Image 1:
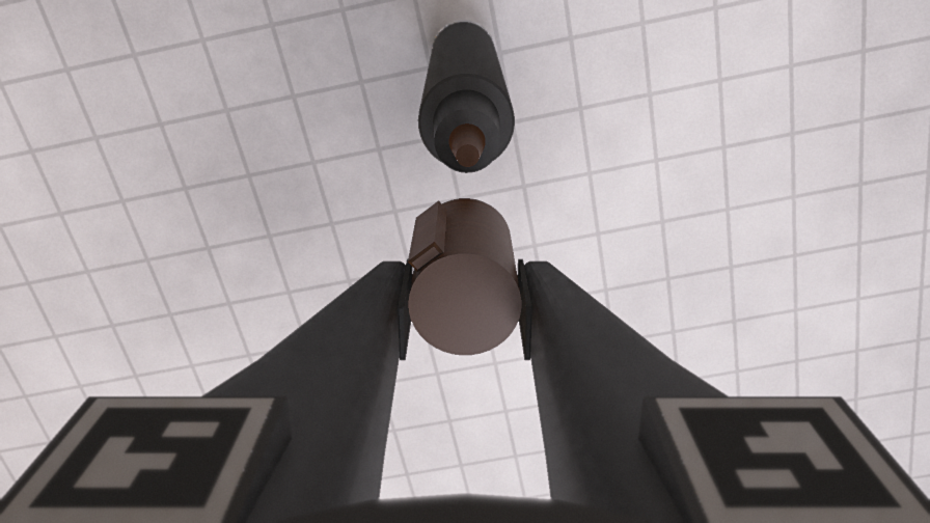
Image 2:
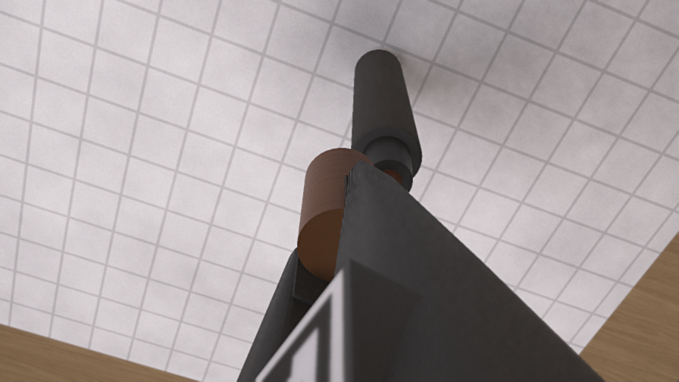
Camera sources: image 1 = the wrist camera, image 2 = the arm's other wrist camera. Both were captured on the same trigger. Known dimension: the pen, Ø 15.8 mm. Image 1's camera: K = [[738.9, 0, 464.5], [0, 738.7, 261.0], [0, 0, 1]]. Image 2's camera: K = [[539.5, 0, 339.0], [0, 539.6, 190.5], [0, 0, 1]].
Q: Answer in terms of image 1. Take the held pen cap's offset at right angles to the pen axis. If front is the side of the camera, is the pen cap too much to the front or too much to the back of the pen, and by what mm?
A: Too much to the back, 16 mm.

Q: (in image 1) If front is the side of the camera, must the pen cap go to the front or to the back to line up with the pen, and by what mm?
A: To the front, 16 mm.

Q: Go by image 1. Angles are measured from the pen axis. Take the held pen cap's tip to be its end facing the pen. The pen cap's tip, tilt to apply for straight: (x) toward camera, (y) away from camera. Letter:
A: x

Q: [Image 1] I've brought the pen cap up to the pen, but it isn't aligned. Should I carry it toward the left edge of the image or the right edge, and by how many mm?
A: The right edge, 1 mm

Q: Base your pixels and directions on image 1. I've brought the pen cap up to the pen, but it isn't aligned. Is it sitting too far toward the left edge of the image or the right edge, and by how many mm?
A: The left edge, 1 mm
